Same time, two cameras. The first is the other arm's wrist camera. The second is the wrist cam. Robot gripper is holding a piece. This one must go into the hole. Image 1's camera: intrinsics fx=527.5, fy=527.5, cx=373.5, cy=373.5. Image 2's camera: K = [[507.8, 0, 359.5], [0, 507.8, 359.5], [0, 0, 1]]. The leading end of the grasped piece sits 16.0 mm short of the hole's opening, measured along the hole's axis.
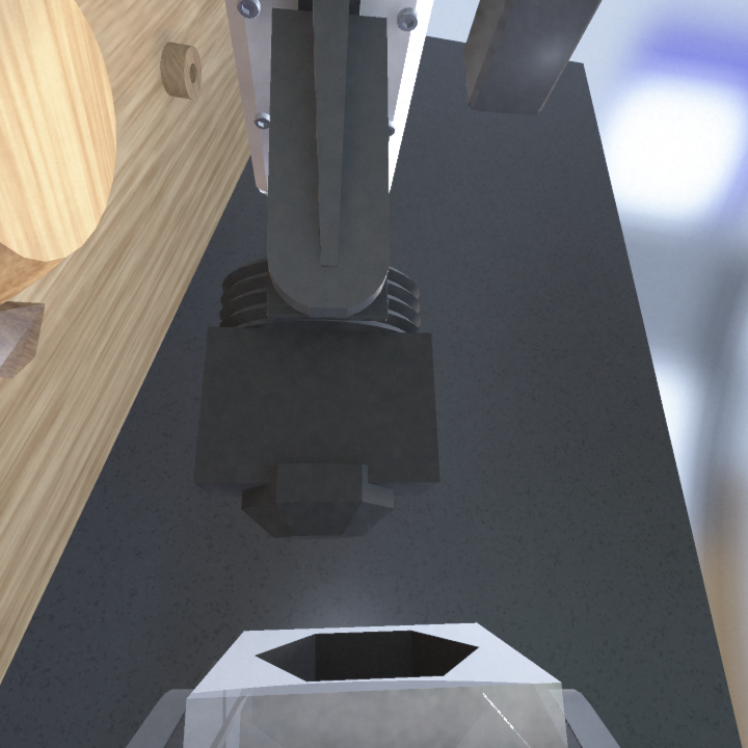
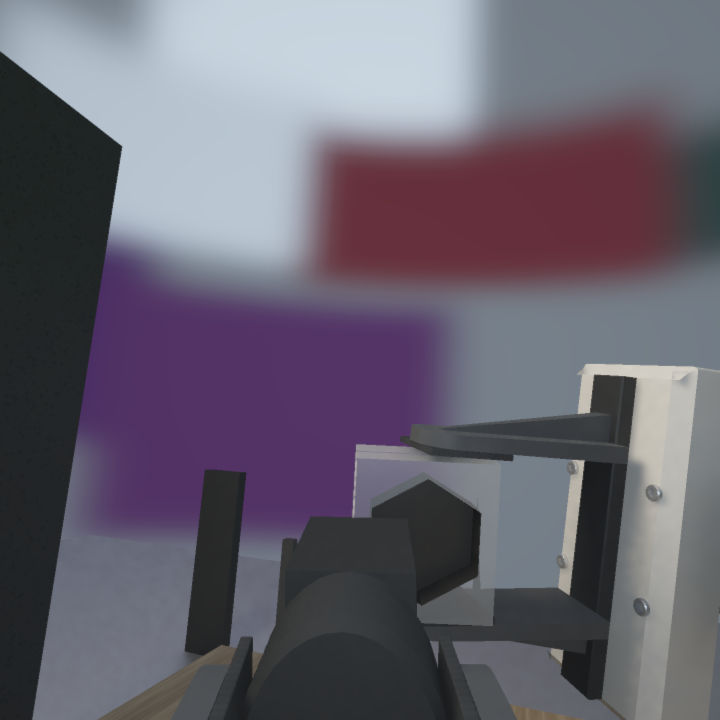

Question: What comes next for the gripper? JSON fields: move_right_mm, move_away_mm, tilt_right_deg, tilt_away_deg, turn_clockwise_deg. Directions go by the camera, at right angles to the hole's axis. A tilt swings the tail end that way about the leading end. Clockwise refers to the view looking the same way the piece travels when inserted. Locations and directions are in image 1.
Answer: {"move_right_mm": 8.4, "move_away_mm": -17.3, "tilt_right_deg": 0, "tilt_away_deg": -4, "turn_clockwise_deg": 2}
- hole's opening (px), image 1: (368, 651)
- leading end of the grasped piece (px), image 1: (318, 537)
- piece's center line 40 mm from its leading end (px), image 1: (321, 341)
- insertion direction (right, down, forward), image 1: [0.02, 0.96, -0.27]
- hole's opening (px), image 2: (425, 542)
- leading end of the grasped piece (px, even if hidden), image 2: (359, 598)
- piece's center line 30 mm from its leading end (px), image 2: (351, 677)
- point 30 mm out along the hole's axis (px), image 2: (446, 594)
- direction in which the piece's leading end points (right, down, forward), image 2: [0.04, 0.01, 1.00]
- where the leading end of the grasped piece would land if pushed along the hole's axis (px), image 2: (358, 570)
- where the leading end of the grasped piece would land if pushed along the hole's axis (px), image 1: (317, 630)
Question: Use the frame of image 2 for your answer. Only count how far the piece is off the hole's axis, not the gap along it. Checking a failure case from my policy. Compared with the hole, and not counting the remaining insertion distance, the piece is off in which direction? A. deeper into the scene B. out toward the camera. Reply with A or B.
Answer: A
